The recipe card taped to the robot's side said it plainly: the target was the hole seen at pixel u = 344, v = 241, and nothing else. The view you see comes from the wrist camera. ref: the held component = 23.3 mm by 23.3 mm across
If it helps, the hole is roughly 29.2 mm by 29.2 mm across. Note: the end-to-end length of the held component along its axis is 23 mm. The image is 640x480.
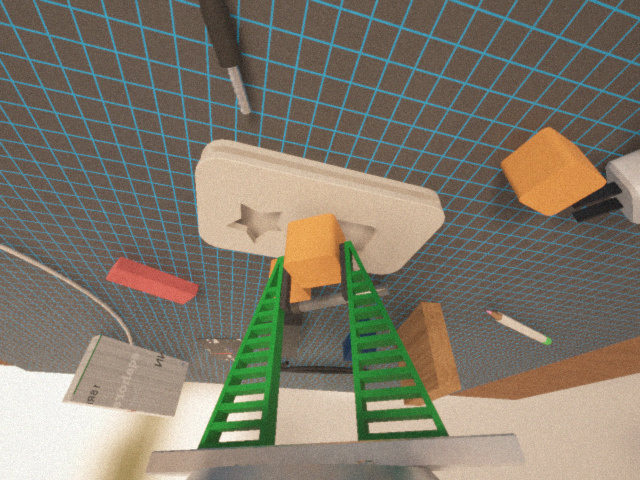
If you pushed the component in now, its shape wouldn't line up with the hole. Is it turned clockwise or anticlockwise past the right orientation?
It's turned anticlockwise past it.
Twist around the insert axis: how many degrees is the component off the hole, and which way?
36°, counterclockwise
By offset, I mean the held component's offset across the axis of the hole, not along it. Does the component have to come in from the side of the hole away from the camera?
No
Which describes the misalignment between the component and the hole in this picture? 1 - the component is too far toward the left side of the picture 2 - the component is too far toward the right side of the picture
1
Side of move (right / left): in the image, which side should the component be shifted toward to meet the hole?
Right
